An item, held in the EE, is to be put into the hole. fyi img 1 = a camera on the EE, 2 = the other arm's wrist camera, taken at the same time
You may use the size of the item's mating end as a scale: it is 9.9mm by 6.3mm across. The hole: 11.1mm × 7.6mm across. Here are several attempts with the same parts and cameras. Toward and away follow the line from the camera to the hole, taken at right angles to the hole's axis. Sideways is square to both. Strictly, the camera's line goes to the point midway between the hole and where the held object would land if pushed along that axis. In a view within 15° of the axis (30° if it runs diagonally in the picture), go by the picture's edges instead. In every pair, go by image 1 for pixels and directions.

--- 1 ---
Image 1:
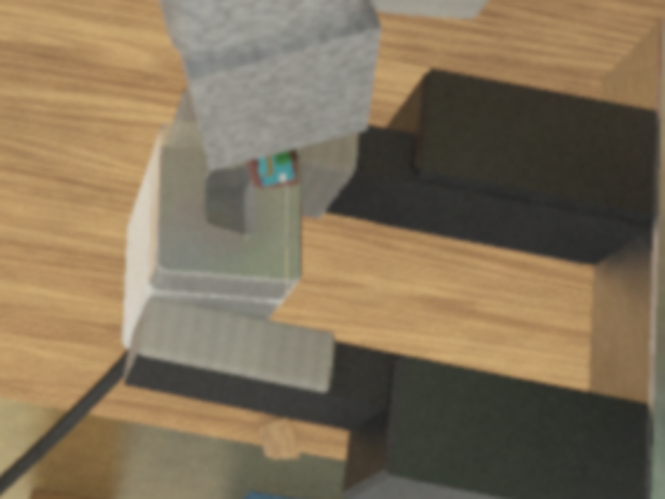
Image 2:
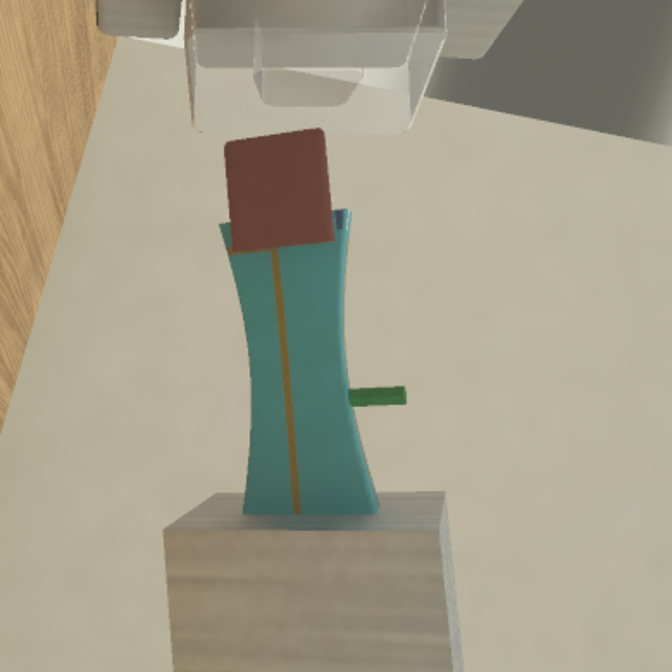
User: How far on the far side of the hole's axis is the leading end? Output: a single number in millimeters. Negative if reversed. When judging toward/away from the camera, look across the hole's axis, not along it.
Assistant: 4
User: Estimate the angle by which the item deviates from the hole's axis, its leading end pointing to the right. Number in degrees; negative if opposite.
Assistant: 10.5
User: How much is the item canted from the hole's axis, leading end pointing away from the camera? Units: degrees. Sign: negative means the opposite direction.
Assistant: 11.9
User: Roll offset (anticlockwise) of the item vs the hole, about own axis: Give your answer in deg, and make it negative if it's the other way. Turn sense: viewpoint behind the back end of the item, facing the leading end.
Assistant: 14.9

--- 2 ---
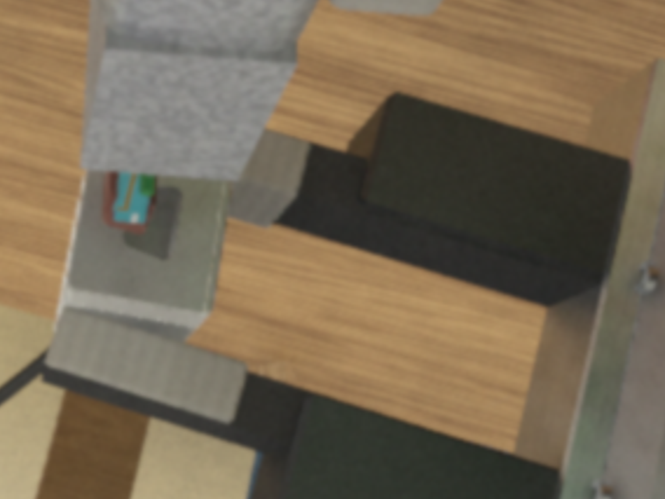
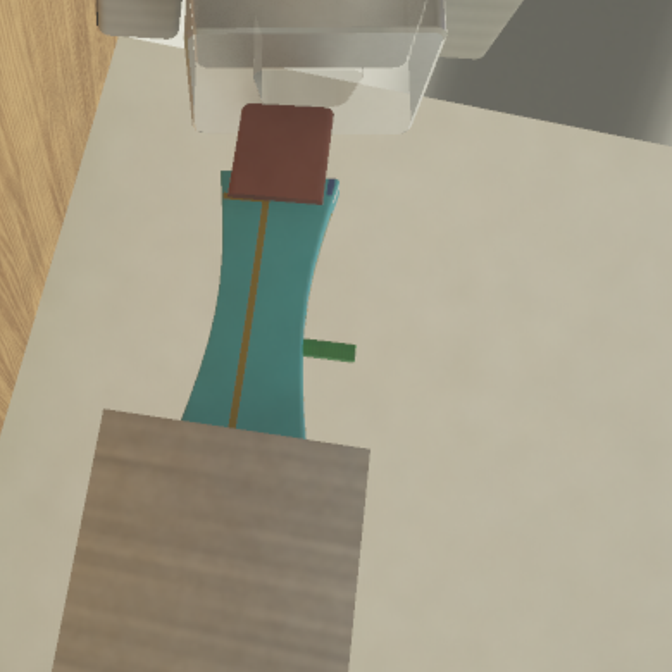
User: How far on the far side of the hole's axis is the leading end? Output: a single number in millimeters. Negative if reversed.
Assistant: 1
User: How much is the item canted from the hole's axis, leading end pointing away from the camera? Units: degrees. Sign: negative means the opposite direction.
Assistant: -6.8
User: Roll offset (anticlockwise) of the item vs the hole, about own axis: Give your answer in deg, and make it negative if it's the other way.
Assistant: 6.4

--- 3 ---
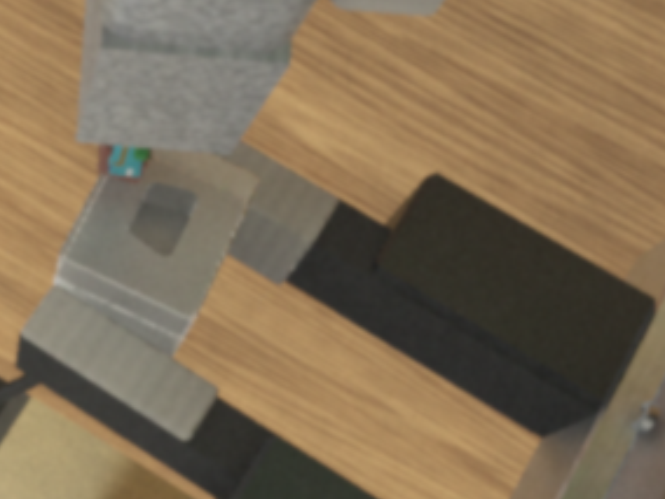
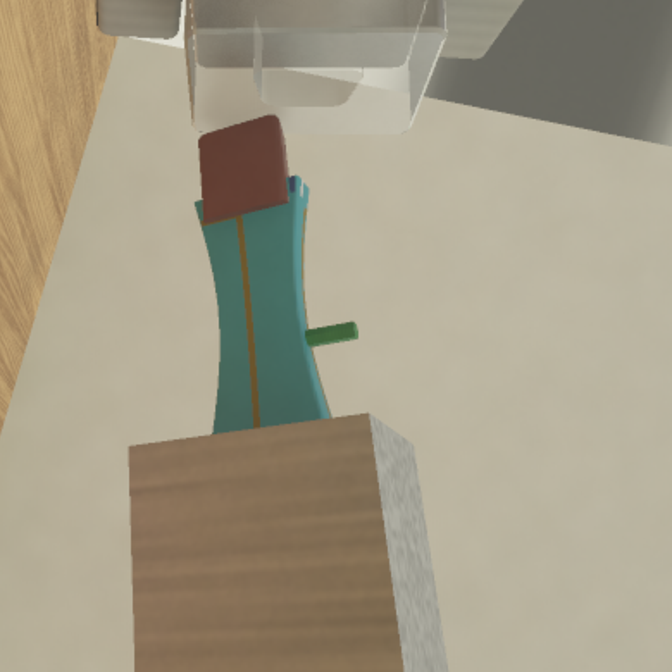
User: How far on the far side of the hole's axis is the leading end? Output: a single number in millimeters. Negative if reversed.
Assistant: 8
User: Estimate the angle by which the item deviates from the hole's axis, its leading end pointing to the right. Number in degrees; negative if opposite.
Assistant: -2.3
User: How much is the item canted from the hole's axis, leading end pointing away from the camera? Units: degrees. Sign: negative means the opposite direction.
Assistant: 6.2
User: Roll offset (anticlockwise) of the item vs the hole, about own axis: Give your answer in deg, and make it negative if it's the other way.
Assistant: 22.3
